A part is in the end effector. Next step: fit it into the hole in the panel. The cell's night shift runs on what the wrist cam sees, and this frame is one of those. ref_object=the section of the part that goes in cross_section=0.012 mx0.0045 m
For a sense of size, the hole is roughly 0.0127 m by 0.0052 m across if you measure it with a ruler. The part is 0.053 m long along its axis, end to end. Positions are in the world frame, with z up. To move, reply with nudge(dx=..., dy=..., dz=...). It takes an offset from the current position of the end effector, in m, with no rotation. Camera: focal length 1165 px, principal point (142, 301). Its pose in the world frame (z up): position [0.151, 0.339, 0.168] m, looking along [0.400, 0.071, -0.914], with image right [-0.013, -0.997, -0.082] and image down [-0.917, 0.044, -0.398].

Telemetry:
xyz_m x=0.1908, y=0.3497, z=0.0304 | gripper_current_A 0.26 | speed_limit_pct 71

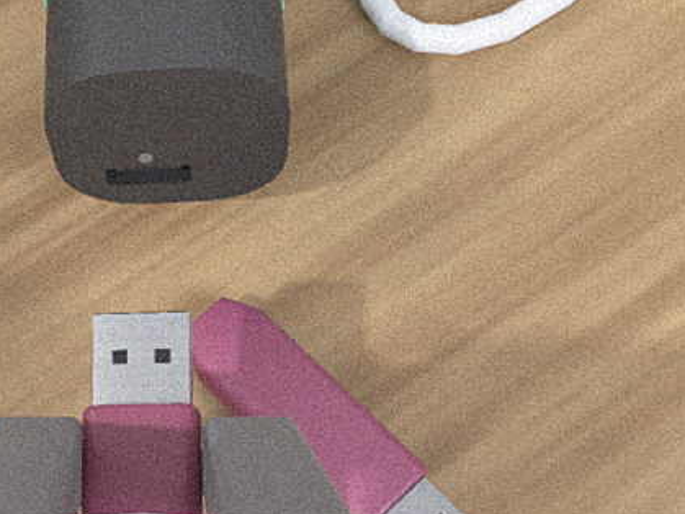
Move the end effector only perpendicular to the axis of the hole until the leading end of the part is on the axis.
nudge(dx=0.0000, dy=0.0002, dz=-0.0167)
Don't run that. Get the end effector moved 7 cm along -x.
nudge(dx=-0.0700, dy=0.0000, dz=0.0000)
